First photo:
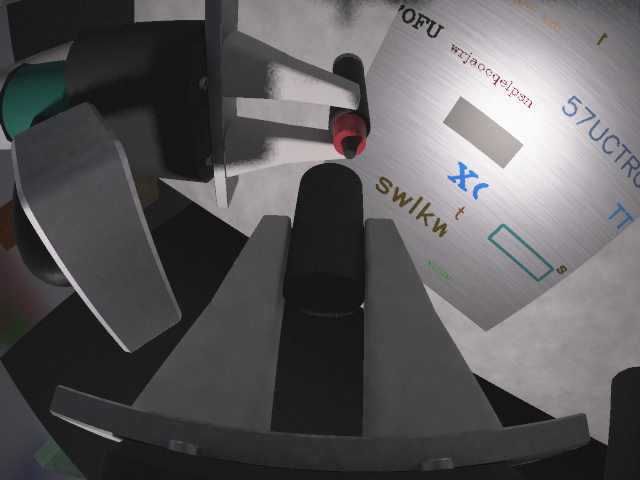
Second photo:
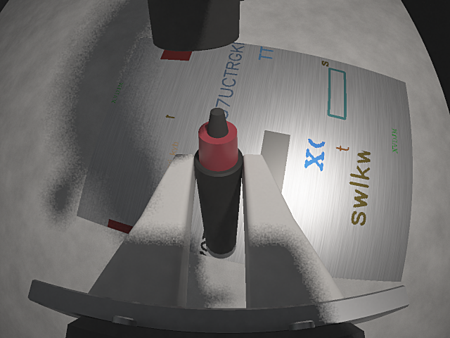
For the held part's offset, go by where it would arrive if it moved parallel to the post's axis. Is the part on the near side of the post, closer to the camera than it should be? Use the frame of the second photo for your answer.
Yes
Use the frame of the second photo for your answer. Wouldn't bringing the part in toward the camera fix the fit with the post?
No
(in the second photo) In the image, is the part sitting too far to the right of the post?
No
